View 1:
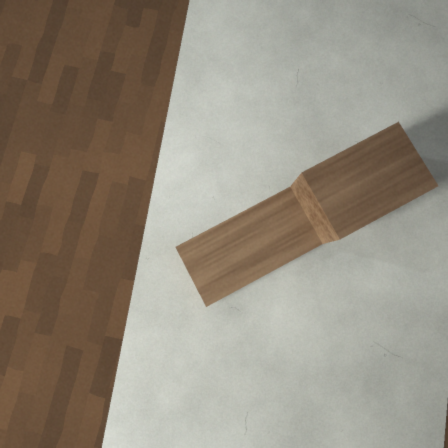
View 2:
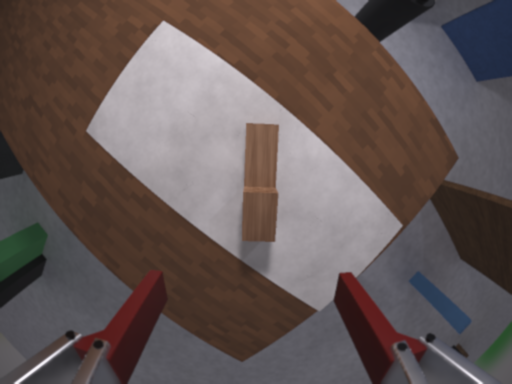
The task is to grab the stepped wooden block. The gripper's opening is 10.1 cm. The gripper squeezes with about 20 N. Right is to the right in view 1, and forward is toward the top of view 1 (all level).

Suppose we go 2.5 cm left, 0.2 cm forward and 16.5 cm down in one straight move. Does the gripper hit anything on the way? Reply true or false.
false
